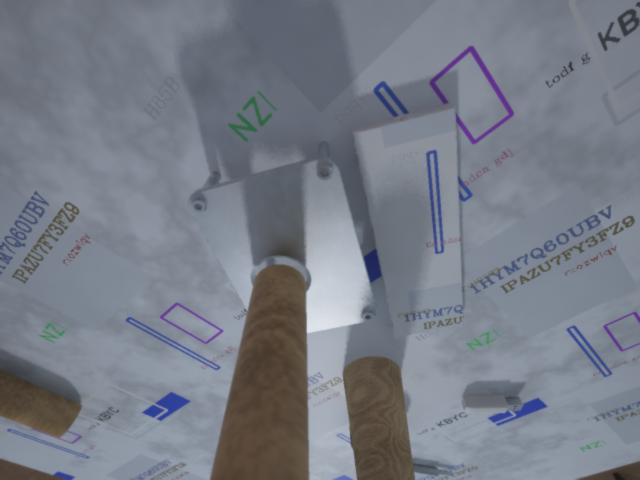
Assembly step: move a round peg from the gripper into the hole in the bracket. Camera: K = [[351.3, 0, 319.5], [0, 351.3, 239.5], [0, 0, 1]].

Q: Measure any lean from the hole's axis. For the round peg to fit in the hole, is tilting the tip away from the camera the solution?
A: No

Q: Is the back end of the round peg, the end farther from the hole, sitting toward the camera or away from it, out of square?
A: Toward the camera

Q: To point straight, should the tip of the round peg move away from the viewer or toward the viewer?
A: toward
